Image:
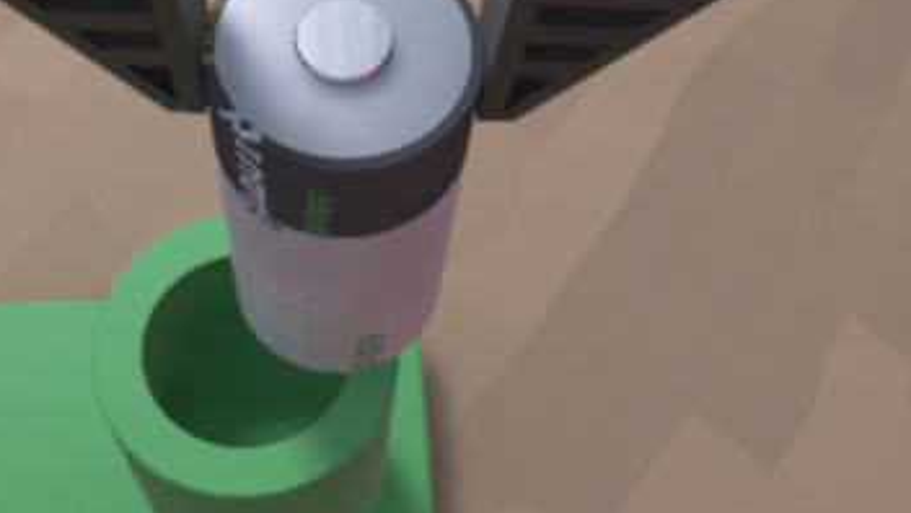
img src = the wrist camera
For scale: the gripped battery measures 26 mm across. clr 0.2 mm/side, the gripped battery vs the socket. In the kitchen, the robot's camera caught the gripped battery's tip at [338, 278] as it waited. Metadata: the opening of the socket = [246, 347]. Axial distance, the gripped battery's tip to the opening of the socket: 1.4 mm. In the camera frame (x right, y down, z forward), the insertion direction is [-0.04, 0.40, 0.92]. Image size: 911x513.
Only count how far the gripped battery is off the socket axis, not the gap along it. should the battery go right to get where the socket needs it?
no
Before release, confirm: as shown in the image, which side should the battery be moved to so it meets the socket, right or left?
Left
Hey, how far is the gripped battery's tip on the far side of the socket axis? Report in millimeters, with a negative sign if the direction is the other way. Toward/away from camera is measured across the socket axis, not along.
8.2
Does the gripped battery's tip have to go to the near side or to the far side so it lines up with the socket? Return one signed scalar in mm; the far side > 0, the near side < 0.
-8.2
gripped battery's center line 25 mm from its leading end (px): [340, 181]
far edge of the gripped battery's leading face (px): [331, 189]
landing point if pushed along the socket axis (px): [338, 282]
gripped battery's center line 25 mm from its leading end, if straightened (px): [340, 181]
